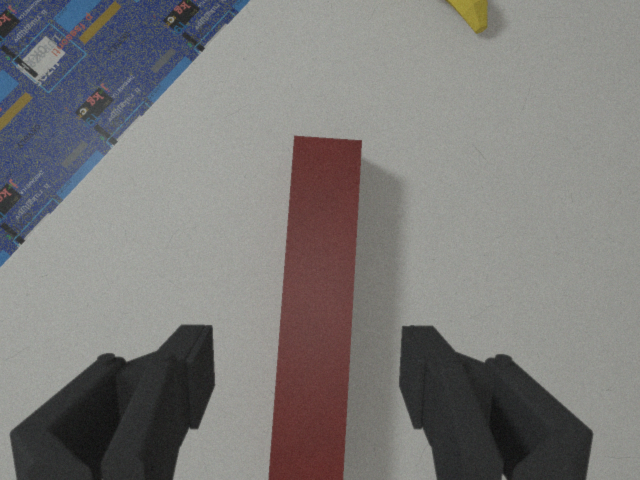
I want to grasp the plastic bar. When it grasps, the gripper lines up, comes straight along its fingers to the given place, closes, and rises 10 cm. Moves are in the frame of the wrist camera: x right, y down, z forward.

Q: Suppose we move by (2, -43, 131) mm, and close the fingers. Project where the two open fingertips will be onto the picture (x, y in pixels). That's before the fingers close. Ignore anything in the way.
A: (265, 234) and (367, 235)

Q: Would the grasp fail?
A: No

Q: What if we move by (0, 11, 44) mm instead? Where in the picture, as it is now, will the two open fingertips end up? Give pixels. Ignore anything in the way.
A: (237, 354) and (382, 354)

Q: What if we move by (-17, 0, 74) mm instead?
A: (214, 318) and (341, 319)

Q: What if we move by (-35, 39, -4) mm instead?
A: (107, 475) and (298, 475)

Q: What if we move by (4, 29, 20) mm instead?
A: (235, 417) and (400, 417)
